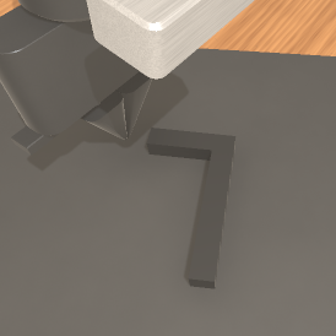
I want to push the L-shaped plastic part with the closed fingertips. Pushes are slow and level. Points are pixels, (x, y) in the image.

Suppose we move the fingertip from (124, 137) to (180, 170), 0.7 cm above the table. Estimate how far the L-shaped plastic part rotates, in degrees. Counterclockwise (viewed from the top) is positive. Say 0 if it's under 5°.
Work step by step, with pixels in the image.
In the image, it goes mostly right.
The center of mass is at (204, 185).
The push's line passes through the center of mass.
Pushing right, through the center of mass, slides it with almost no turn.
Answer: 0
